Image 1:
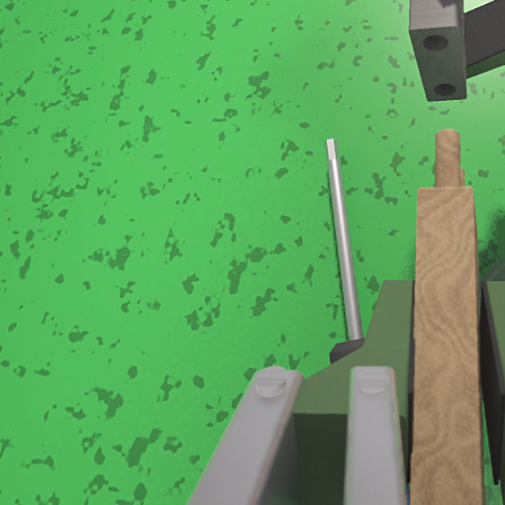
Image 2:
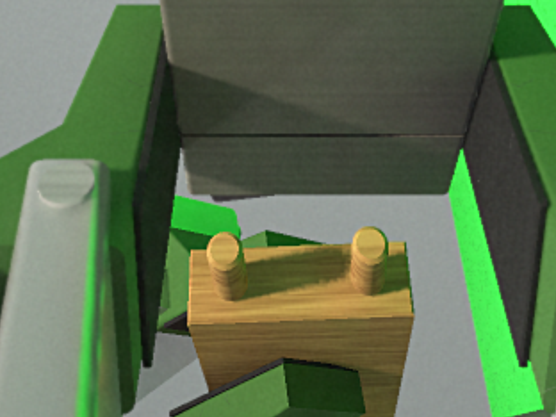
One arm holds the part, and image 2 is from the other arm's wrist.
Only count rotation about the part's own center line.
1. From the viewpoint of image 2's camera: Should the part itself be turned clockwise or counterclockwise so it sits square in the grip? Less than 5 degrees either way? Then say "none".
counterclockwise
